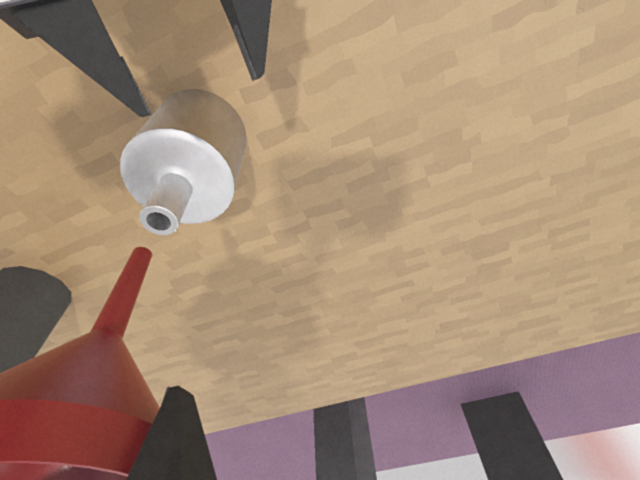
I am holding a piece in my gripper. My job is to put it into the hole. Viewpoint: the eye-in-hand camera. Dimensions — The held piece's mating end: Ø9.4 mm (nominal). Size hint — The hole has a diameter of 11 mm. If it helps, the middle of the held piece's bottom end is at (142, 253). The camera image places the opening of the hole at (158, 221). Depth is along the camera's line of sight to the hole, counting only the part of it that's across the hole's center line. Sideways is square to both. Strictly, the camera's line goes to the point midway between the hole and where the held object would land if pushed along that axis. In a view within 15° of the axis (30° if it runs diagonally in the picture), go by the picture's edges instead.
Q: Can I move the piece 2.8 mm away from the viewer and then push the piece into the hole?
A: Not yet. Tilt the piece's rear end 5° away from the viewer, pivoting on its tip. Then make that move, and push it straight in.
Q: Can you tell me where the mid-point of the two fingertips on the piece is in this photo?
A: (82, 412)
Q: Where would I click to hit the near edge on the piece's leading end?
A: (145, 247)
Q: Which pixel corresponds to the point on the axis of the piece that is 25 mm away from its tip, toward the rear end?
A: (122, 298)
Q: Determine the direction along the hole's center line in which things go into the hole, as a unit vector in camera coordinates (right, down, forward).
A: [-0.06, -0.65, 0.76]
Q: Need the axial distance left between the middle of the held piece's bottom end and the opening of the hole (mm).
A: 24.7
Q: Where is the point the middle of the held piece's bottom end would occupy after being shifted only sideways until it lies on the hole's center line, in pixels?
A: (140, 257)
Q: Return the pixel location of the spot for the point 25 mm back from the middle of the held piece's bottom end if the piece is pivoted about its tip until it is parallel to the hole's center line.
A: (118, 301)
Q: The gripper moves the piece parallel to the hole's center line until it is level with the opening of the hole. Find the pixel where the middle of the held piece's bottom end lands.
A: (160, 217)
